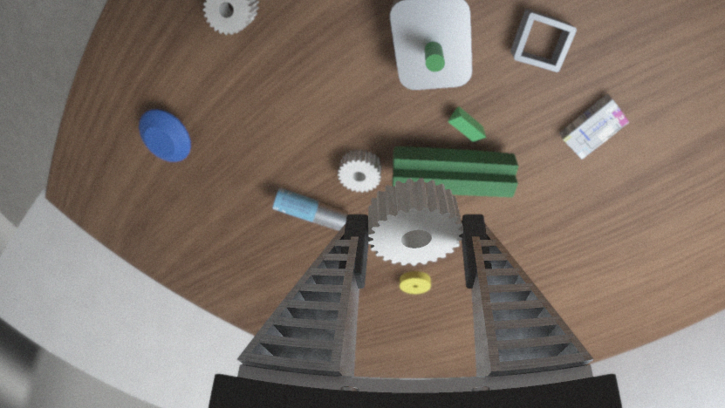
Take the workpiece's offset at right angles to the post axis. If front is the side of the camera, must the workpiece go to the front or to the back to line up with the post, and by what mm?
To the front, 22.0 mm.
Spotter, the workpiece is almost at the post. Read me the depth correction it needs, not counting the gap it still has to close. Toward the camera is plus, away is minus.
+22.0 mm
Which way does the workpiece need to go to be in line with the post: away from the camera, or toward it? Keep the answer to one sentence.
It needs to go toward the camera.
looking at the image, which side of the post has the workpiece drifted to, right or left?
left
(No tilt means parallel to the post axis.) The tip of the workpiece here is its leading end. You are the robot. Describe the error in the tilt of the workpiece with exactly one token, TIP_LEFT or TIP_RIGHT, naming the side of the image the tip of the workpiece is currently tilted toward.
TIP_LEFT
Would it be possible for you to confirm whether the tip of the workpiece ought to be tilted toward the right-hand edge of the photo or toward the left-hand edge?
It ought to be tilted toward the right-hand edge.
